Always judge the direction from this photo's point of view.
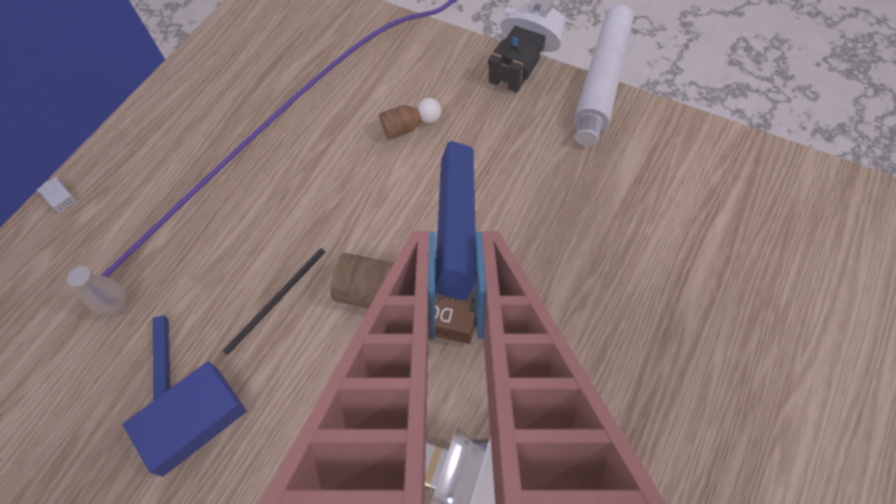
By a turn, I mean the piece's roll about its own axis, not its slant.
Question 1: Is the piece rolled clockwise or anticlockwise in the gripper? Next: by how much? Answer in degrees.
18° clockwise
